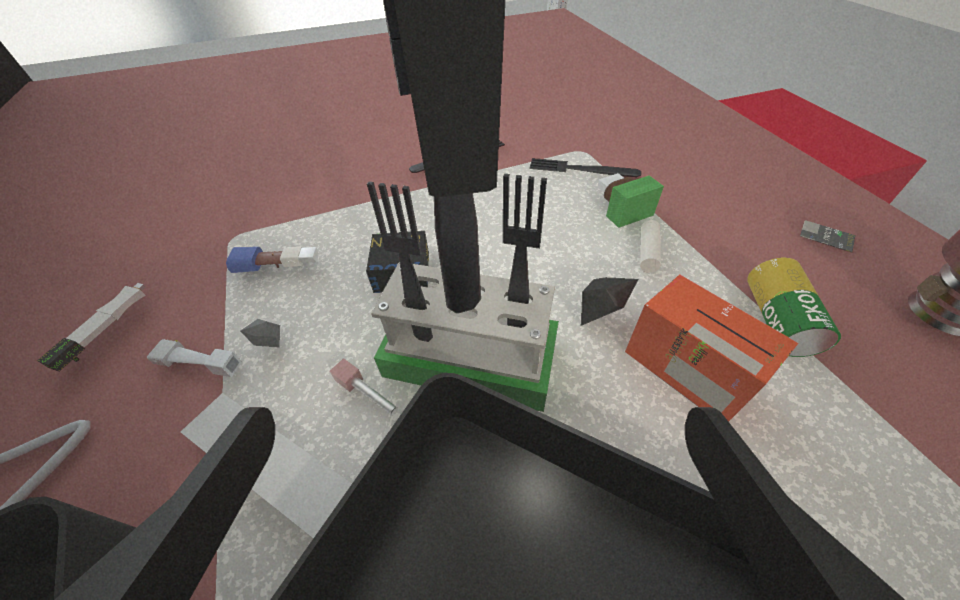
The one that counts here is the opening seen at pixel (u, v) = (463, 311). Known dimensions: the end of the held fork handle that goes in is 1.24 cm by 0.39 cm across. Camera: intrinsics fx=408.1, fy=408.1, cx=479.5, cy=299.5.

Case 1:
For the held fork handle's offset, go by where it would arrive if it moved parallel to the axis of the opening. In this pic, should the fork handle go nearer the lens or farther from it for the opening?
Farther
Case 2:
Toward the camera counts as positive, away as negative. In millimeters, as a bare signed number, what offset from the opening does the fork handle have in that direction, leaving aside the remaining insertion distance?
51.3
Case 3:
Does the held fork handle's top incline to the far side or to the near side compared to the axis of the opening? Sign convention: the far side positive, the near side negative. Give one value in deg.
0
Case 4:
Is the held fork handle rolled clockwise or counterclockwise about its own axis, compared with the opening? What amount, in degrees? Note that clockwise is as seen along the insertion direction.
33° counterclockwise
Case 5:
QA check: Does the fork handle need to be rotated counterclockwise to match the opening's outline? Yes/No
No
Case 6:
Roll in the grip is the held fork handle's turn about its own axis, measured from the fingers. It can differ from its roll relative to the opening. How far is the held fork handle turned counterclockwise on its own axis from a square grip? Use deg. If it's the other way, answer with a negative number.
10
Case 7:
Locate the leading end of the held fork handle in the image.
[464, 309]
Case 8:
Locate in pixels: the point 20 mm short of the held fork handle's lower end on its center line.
[460, 268]
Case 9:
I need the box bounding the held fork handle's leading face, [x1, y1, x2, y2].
[454, 304, 474, 313]
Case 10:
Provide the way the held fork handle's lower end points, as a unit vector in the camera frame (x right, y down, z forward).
[0.03, 0.65, 0.76]
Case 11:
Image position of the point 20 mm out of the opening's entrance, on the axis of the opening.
[460, 287]
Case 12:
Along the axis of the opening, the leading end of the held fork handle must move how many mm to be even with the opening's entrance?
63.7 mm
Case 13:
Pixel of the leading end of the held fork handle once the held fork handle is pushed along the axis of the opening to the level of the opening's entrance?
[473, 396]
